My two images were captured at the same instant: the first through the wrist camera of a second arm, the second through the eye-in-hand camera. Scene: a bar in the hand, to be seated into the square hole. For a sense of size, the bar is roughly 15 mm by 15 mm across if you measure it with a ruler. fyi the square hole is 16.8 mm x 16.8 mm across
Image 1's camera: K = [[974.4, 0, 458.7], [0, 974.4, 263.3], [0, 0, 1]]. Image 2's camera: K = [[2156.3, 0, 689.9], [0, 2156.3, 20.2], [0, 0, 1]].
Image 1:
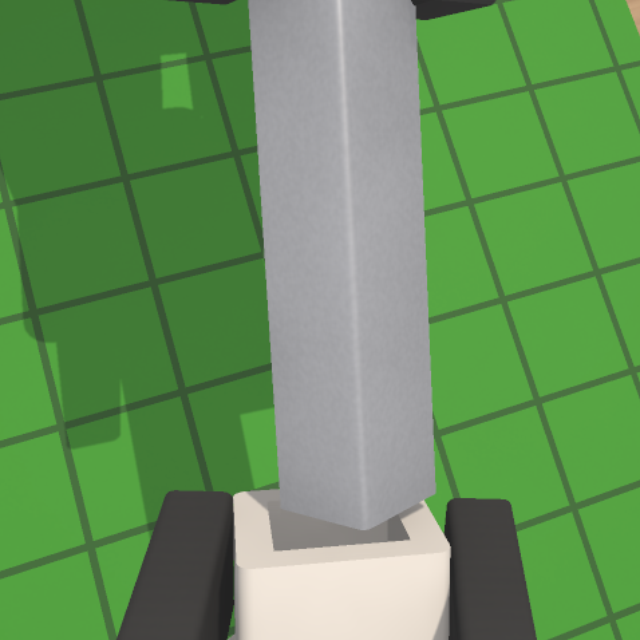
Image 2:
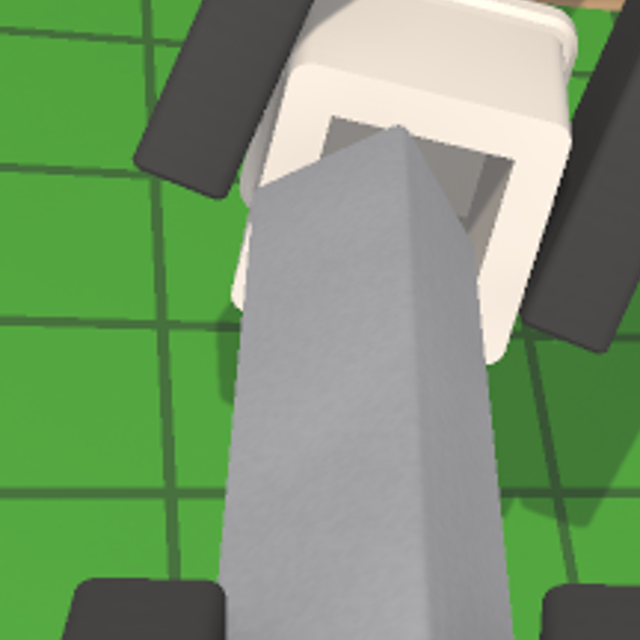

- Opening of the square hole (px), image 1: [335, 519]
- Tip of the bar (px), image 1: [359, 499]
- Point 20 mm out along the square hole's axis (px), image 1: [335, 369]
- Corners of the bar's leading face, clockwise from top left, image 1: [277, 507], [353, 472], [439, 491], [365, 531]
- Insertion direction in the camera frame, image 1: [-0.02, 0.99, 0.12]
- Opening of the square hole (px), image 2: [400, 219]
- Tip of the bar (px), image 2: [365, 223]
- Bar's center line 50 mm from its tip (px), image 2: [368, 578]
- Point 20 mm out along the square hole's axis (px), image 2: [391, 332]
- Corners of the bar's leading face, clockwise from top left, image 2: [248, 192], [403, 121], [478, 254], [328, 322]
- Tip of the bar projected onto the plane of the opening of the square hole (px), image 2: [366, 210]
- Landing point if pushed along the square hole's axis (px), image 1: [359, 518]
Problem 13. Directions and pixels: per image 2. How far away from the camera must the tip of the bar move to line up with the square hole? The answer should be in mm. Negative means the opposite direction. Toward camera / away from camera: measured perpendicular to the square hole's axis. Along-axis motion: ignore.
+1
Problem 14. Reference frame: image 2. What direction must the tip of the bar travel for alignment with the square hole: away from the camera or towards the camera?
Away
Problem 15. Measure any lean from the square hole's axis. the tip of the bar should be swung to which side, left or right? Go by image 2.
right
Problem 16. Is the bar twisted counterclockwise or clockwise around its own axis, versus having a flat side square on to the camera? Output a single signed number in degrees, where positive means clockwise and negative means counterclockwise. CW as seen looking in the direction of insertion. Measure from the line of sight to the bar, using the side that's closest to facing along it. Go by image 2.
-26
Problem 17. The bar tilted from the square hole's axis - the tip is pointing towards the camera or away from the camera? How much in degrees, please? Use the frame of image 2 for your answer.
Towards, 1°
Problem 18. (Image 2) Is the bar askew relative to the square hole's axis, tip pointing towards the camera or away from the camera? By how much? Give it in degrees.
Towards, 1°
